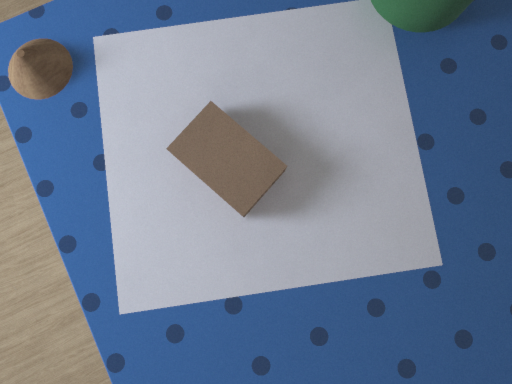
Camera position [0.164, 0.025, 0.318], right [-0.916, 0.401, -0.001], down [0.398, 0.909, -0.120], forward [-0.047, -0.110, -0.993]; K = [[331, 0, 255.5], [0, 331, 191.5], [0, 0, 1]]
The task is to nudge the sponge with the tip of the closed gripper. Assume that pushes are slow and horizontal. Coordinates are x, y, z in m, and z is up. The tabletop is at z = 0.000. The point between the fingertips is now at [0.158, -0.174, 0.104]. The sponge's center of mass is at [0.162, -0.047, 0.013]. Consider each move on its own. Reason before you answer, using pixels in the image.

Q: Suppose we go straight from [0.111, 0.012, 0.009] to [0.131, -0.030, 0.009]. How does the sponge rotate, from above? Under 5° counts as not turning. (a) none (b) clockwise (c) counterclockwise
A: Center of mass: [227, 160]
Path: [301, 195] to [265, 164]
Looking along the push, its line passes 0.021 m right of the center of mass.
Pushing on the right turns it counterclockwise.
Answer: c

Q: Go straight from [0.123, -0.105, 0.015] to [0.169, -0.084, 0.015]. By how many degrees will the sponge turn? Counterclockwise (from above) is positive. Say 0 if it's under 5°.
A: Center of mass: [227, 160]
Path: [241, 88] to [205, 127]
Looking along the push, its line passes 0.037 m right of the center of mass.
Pushing on the right turns it counterclockwise.
Answer: 20

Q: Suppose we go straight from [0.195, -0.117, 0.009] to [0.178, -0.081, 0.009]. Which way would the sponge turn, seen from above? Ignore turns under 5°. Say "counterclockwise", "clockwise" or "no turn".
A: Center of mass: [227, 160]
Path: [167, 109] to [198, 135]
The line of the push goes through the center of mass.
That leaves almost no lever to turn it.
Answer: no turn
